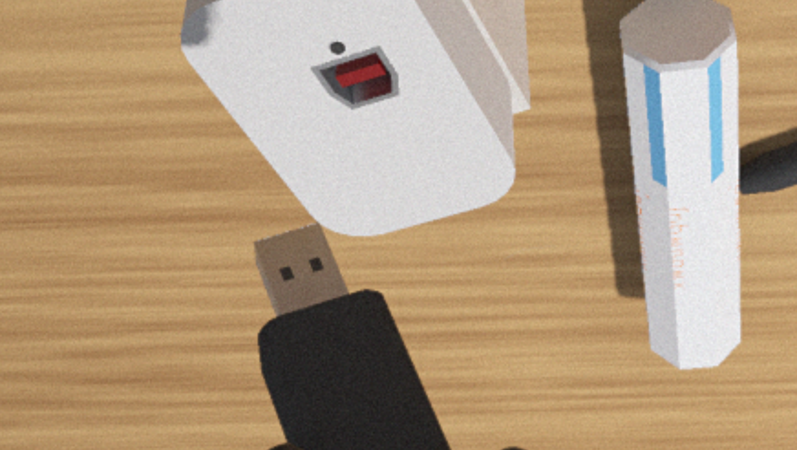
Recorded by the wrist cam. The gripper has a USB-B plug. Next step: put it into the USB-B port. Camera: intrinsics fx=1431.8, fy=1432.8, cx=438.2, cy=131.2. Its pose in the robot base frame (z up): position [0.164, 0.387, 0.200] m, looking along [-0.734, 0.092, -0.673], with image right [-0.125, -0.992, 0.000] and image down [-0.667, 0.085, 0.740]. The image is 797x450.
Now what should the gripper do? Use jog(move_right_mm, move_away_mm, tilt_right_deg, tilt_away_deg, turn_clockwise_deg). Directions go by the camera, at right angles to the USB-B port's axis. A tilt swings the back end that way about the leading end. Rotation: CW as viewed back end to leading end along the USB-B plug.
jog(7.6, 1.5, -22, -2, -25)

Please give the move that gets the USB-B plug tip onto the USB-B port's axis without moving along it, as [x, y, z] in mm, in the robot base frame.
[-3.2, -7.1, 0.0]

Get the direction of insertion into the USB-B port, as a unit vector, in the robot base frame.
[0.00, 0.00, -1.00]

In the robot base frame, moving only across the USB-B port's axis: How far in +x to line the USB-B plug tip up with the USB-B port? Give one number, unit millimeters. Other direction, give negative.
-3.2

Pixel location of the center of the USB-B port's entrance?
(360, 79)

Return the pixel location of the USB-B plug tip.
(287, 248)

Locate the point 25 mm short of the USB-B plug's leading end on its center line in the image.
(359, 428)

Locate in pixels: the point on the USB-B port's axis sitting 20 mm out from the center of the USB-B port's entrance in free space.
(354, 195)

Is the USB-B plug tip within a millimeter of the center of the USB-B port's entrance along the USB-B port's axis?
no

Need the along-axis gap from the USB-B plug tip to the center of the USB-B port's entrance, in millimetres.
30.0 mm

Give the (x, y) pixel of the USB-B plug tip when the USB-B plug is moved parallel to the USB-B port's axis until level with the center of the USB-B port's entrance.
(303, 67)

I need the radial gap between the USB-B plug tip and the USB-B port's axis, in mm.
7.8 mm
